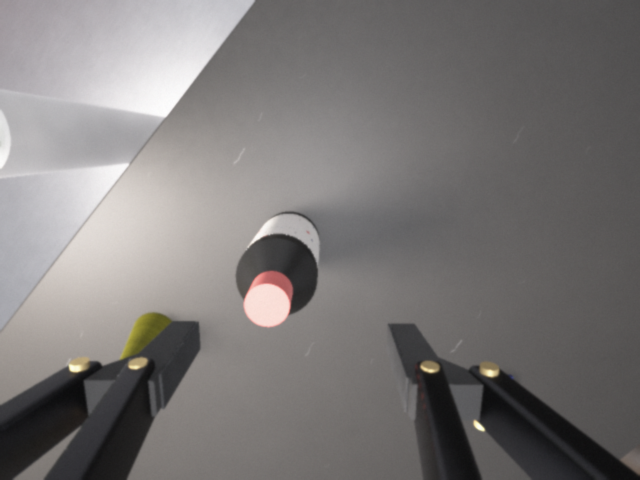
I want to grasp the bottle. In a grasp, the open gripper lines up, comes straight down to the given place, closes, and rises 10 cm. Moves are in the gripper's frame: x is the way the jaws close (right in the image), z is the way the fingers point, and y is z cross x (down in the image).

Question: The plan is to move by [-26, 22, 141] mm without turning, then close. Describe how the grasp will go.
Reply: It slips out as the fingers close.
